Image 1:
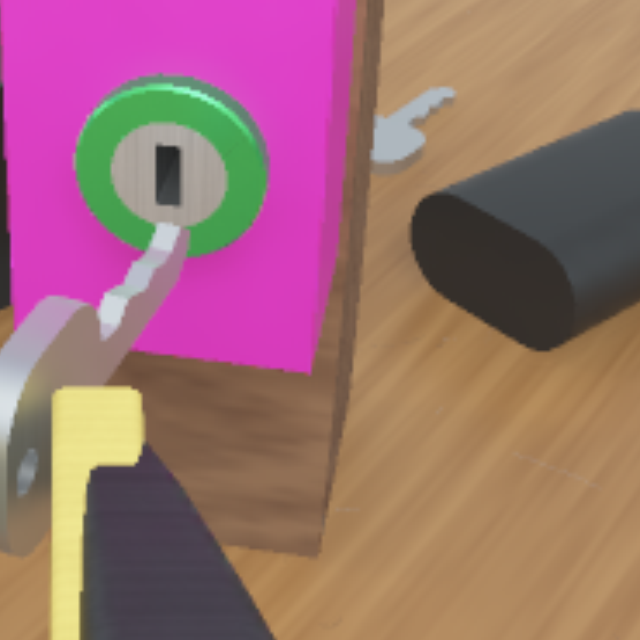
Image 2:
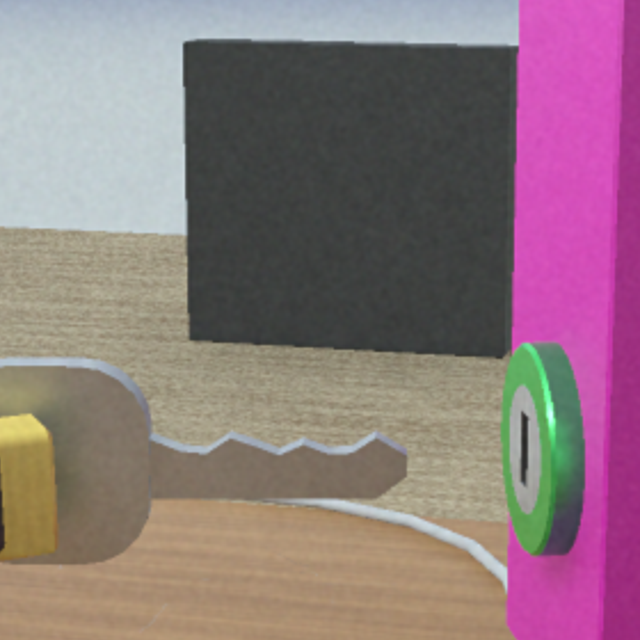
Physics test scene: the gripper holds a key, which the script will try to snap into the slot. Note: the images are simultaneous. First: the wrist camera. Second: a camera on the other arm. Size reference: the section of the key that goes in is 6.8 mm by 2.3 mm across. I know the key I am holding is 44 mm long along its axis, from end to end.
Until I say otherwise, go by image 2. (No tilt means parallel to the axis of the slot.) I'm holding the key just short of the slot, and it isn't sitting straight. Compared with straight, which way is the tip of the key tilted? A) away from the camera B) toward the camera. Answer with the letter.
B
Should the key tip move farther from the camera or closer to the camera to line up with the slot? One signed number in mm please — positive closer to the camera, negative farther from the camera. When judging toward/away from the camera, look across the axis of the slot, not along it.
-3
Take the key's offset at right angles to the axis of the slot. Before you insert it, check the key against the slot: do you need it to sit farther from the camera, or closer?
Farther
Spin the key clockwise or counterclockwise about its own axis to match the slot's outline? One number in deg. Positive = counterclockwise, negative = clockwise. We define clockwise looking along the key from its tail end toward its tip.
2
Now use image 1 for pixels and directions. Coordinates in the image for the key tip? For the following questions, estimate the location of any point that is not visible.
(178, 235)
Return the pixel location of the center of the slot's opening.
(168, 175)
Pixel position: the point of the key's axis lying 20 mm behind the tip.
(103, 338)
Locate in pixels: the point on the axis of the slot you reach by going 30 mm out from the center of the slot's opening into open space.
(105, 327)
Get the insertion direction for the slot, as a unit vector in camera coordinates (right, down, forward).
[0.25, -0.60, 0.76]
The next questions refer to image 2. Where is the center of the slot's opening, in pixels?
(524, 449)
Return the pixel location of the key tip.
(407, 462)
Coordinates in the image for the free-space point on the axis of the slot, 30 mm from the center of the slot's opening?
(221, 462)
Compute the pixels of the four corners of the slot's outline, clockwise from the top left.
(522, 410), (529, 417), (527, 489), (520, 481)
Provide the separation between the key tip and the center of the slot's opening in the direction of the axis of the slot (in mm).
13
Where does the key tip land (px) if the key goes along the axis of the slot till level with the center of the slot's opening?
(533, 457)
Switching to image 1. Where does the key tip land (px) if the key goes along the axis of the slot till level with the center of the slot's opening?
(200, 177)
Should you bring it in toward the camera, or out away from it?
Out away from it
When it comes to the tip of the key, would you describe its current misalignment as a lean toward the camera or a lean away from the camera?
Toward
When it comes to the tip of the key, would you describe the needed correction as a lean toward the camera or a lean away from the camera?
Away
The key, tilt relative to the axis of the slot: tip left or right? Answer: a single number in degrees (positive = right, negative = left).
9
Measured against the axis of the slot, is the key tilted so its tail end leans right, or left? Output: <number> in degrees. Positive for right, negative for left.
-9
